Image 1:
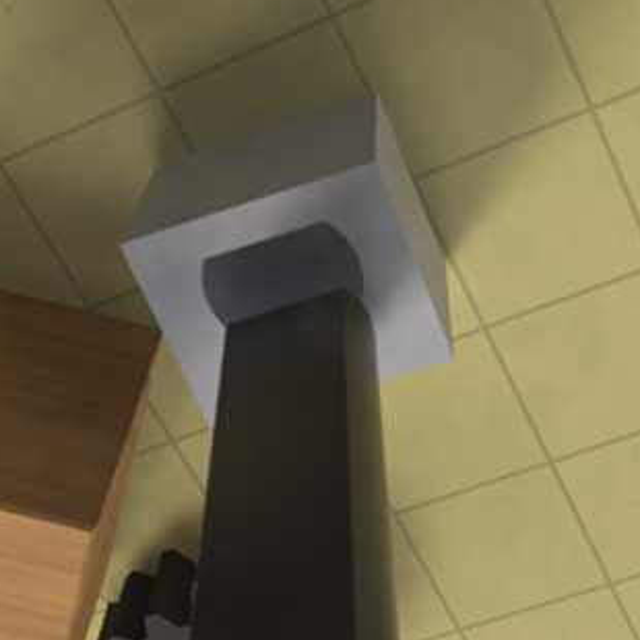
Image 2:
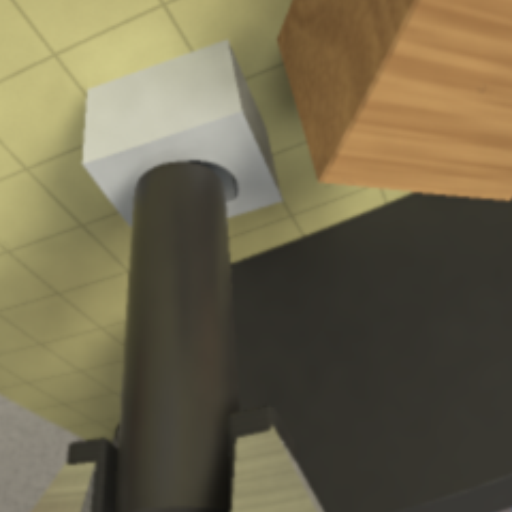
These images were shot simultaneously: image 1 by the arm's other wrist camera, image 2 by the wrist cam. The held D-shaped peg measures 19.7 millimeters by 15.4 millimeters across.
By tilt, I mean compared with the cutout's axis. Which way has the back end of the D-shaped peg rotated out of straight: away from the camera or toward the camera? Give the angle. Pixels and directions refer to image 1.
Away from the camera, 3°
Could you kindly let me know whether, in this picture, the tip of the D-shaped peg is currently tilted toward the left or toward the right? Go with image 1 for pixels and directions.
The tip is tilted toward the left.
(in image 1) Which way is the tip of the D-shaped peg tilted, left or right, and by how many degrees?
Left, 4 degrees
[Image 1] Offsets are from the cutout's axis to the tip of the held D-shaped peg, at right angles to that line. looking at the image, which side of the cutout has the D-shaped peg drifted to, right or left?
right
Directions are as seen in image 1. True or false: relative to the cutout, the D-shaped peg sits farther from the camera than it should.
True
